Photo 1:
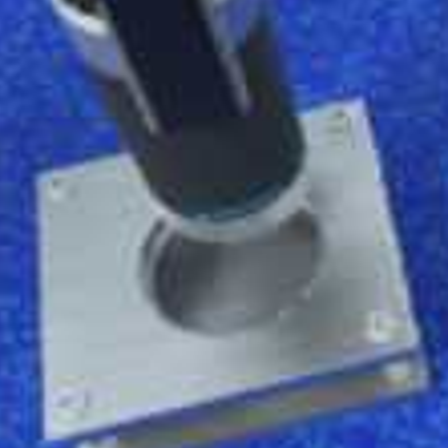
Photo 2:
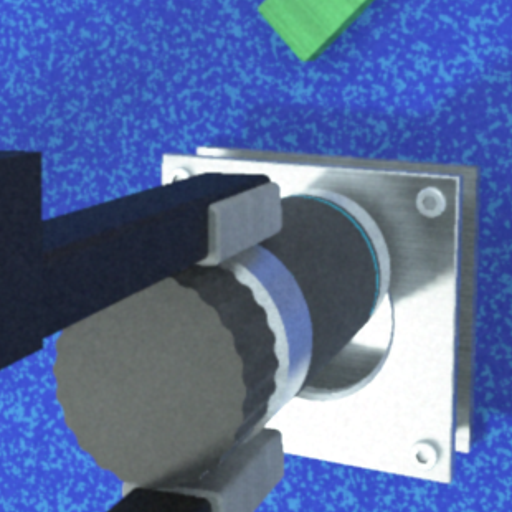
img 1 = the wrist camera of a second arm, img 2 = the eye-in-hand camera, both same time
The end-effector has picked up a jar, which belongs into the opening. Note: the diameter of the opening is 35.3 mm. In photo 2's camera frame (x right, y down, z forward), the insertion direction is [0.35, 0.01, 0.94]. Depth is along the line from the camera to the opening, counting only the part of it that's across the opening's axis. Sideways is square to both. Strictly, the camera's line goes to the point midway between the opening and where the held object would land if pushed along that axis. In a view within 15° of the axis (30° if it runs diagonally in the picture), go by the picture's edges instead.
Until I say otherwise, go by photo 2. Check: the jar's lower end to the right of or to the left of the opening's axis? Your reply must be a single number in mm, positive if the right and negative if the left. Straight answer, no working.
4.1
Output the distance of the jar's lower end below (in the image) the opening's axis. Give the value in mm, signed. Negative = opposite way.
-12.7
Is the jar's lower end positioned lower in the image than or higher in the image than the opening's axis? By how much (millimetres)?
higher, 12.7 mm
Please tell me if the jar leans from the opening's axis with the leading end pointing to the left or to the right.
left
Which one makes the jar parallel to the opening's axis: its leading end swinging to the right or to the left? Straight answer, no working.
right
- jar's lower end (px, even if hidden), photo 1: (236, 182)
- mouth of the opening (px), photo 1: (232, 253)
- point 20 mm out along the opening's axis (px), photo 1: (202, 195)
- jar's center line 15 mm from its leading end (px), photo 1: (218, 137)
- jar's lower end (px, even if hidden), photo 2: (320, 262)
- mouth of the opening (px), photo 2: (311, 314)
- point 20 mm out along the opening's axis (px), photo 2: (274, 339)
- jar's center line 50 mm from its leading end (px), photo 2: (220, 329)
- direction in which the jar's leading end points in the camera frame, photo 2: [0.31, 0.00, 0.95]
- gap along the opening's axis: 5.5 mm
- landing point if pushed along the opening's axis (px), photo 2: (329, 257)
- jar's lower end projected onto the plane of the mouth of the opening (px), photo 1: (243, 198)
